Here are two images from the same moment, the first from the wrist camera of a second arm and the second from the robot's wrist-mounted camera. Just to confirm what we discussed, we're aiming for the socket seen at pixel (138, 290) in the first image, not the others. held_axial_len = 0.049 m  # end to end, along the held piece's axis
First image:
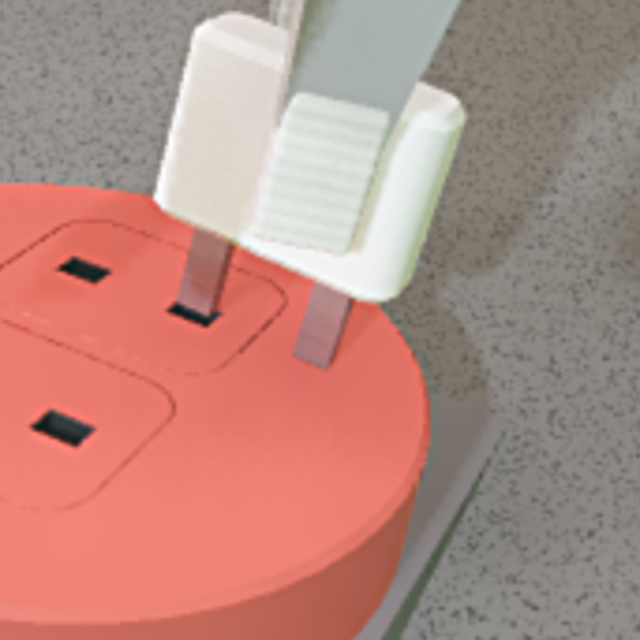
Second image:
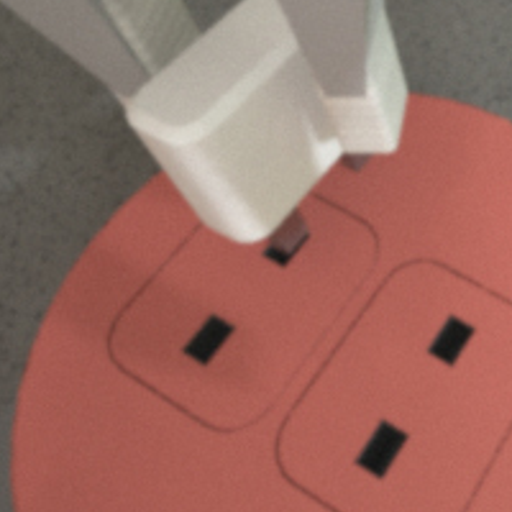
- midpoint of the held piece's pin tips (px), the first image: (253, 333)
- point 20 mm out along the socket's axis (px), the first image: (149, 189)
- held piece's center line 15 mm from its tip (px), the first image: (276, 256)
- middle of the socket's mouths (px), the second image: (248, 290)
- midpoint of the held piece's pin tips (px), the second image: (327, 198)
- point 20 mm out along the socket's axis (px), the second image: (211, 251)
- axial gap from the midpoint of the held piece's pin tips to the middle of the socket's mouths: 1 mm
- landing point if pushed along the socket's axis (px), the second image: (329, 201)
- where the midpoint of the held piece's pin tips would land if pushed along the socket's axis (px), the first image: (252, 340)

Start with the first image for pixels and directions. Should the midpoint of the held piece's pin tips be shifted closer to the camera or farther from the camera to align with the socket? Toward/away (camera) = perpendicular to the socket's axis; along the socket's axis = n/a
farther

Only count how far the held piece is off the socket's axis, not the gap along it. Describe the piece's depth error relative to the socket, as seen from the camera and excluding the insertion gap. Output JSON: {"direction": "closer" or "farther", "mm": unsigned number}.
{"direction": "closer", "mm": 11}

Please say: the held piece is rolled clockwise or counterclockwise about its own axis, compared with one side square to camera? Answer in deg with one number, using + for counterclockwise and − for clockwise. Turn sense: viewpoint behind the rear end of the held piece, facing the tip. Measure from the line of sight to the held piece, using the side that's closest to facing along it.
-17

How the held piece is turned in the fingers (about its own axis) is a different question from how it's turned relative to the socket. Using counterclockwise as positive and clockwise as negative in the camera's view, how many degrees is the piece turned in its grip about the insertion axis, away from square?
-27°

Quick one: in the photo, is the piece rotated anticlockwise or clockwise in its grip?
It's rotated clockwise in its grip.

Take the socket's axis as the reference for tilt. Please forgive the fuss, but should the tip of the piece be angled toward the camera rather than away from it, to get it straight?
No

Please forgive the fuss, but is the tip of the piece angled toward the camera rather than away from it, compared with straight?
Yes

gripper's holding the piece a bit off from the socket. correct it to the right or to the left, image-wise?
to the left

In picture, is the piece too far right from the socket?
Yes

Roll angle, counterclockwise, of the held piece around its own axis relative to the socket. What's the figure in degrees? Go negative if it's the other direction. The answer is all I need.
1

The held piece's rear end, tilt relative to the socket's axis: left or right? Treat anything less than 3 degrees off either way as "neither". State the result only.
right

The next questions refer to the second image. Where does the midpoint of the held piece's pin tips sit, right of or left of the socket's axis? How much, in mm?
right, 12 mm

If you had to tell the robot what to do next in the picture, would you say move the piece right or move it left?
I'd say move it left.
